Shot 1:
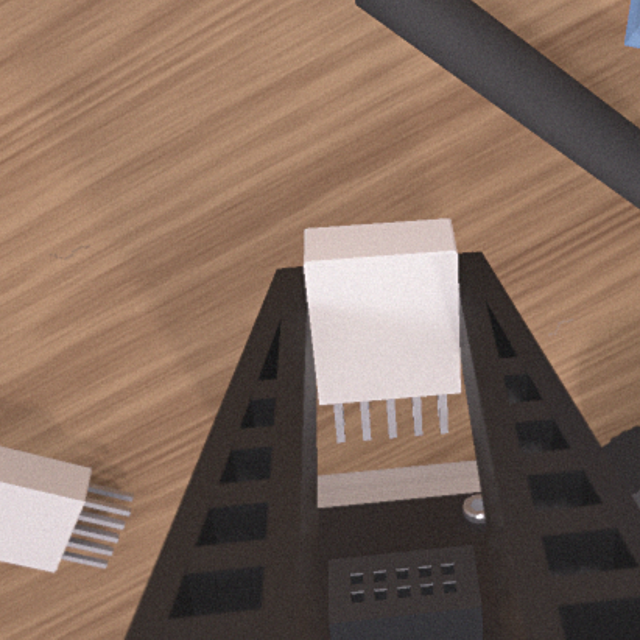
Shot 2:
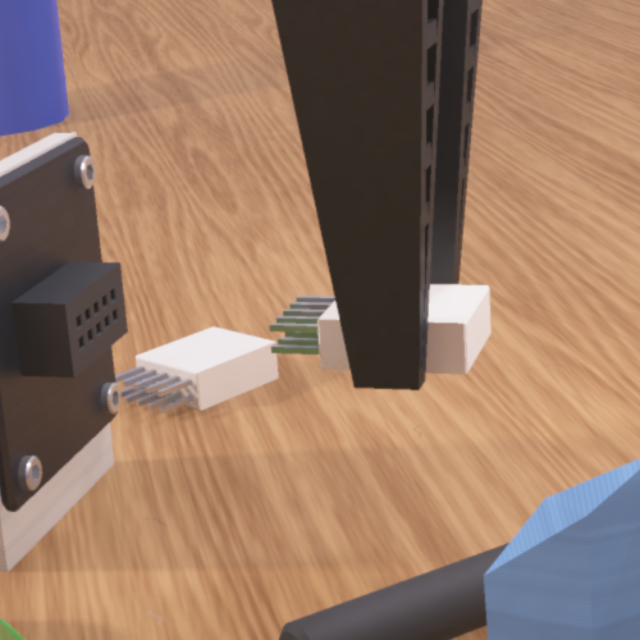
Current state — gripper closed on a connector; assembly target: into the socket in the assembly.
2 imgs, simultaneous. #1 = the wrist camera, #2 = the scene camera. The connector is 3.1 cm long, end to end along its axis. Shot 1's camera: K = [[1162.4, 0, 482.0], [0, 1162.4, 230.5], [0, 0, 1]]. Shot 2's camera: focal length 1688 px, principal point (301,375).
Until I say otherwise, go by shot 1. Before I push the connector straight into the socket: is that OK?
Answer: Yes. It's lined up and straight, so push it straight in.
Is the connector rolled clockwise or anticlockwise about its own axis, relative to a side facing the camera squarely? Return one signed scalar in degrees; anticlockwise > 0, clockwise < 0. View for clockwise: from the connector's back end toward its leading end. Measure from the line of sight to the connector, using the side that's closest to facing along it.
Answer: 0.5
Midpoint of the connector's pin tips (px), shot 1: (392,426)
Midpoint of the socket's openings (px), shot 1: (403,582)
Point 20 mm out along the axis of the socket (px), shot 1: (396,488)
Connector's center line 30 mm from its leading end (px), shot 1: (379,244)
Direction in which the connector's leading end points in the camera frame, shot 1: [0.01, 0.84, 0.54]
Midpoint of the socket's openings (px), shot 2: (97,318)
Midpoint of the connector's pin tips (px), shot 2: (284,323)
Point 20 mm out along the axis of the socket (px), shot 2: (214,321)
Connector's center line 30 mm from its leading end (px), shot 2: (473,328)
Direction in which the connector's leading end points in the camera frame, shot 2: [-0.96, -0.04, 0.29]
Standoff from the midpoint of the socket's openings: 31.8 mm
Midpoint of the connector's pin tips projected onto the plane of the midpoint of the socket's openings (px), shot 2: (97,319)
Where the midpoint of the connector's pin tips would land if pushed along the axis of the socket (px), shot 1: (404,582)
